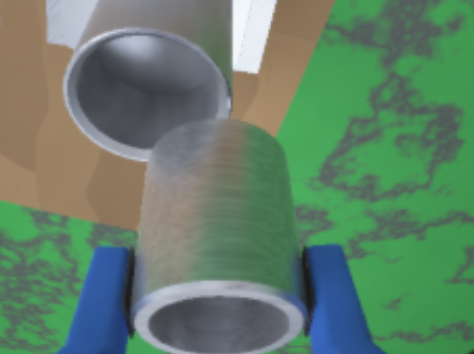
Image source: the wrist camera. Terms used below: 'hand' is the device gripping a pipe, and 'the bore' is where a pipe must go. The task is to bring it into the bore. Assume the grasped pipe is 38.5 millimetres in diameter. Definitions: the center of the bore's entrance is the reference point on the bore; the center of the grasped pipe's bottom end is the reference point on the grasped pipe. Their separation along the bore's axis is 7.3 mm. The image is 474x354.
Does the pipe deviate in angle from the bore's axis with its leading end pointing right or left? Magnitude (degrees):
2° left

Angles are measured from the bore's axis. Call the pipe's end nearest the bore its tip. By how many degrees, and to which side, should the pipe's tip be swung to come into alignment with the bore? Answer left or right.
2 degrees, right

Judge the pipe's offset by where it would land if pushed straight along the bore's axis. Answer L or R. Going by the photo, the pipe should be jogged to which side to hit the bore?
L

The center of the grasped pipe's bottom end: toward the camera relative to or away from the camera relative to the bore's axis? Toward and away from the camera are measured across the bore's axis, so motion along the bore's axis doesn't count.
Away

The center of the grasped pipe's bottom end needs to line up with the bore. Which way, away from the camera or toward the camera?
Toward

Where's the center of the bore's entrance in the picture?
(145, 102)

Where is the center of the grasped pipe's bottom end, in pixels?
(217, 171)

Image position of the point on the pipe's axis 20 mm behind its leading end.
(218, 230)

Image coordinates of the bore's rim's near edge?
(149, 40)

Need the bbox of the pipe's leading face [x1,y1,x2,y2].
[147, 118, 287, 214]

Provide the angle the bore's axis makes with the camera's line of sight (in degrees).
40

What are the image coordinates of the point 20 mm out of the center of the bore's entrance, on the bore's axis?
(134, 156)

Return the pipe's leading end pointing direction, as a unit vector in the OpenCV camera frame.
[0.00, -0.62, 0.78]

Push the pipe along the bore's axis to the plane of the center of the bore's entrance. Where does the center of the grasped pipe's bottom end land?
(218, 152)
